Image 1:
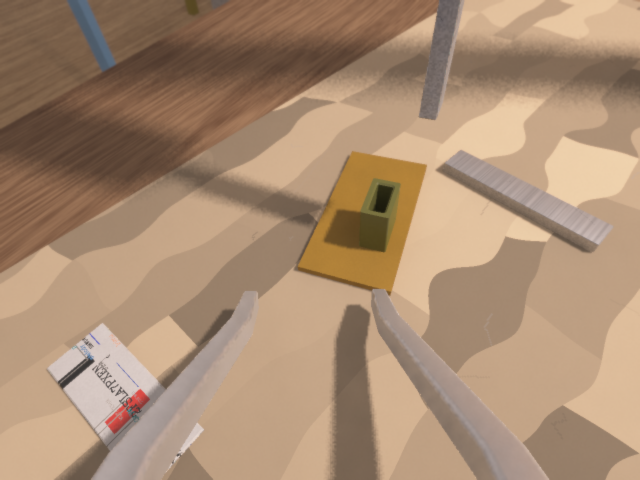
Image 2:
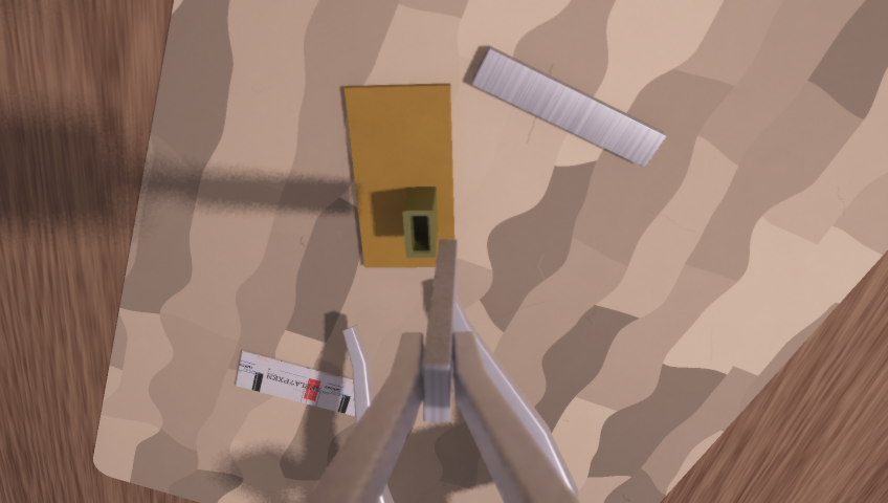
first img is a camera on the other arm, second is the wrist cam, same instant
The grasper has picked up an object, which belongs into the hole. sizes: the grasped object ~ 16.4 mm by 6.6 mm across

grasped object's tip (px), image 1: (430, 110)
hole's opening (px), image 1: (381, 197)
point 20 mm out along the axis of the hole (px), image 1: (384, 163)
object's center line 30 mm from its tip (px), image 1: (447, 25)
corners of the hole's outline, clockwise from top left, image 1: (377, 183), (393, 186), (384, 212), (367, 208)
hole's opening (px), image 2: (419, 234)
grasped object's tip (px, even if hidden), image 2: (448, 259)
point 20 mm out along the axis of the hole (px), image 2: (416, 258)
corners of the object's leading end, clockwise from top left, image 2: (440, 239), (456, 240), (456, 279), (440, 278)
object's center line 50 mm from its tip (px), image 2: (442, 324)
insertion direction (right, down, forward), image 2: [0.04, -0.49, 0.87]
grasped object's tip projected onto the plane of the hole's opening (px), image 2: (451, 210)
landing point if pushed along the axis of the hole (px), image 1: (416, 186)

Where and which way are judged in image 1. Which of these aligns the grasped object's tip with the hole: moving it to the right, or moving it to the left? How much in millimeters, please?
left, 15.2 mm

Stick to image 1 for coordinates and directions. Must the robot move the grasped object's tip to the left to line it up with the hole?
yes

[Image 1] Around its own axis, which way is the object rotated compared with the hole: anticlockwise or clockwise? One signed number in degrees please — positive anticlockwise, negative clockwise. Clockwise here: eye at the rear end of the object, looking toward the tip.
-1

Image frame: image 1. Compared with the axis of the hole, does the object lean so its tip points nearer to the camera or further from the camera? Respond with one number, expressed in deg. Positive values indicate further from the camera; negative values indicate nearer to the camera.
-9

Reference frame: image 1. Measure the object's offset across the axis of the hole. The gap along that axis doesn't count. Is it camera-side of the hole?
No.
